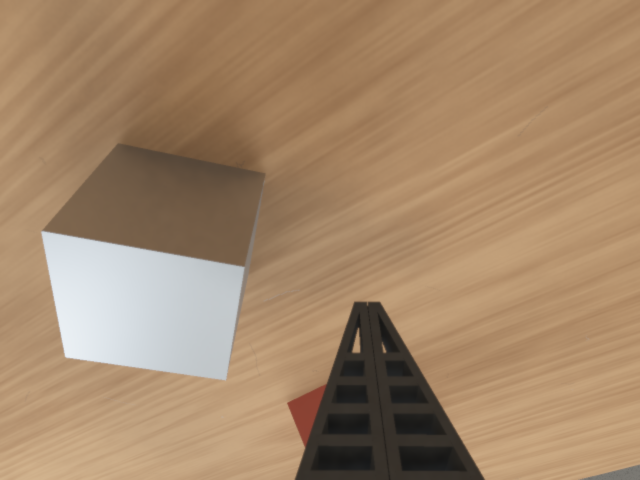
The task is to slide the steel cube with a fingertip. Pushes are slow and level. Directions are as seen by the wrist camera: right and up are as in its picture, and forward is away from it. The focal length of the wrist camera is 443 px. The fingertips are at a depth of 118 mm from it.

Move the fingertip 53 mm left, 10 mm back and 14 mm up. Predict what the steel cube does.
It slides, and turns counterclockwise by about 30° (seen from above).
